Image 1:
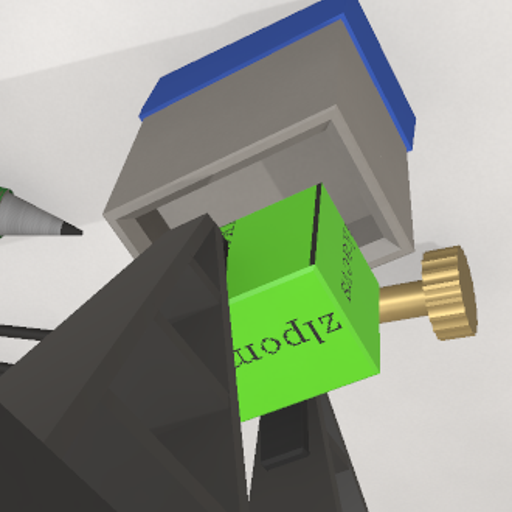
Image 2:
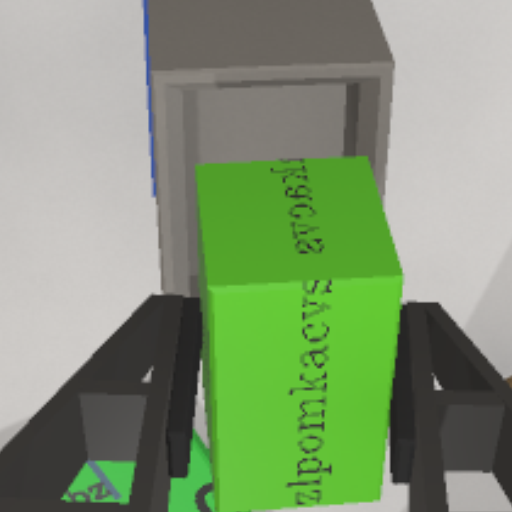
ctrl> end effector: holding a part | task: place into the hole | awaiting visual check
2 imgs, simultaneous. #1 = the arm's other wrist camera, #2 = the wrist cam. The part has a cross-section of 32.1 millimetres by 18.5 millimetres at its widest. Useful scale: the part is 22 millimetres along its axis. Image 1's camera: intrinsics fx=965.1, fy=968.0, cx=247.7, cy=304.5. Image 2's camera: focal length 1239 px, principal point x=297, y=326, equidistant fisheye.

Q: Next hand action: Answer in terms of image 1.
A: It's lined up and straight, so guide it straight in.
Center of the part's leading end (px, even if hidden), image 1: x=253, y=273
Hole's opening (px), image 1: x=257, y=234
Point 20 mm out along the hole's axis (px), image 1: x=244, y=308
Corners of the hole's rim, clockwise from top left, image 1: x=132, y=224, x=325, y=136, x=384, y=244, x=198, y=319
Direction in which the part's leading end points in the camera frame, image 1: [0.10, -0.57, 0.81]
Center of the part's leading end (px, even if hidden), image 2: x=279, y=275
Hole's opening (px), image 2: x=271, y=216
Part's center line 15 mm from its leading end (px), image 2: x=294, y=362
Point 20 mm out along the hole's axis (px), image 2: x=289, y=323
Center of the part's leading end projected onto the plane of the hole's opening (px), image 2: x=269, y=218
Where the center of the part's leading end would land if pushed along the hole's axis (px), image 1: x=259, y=234
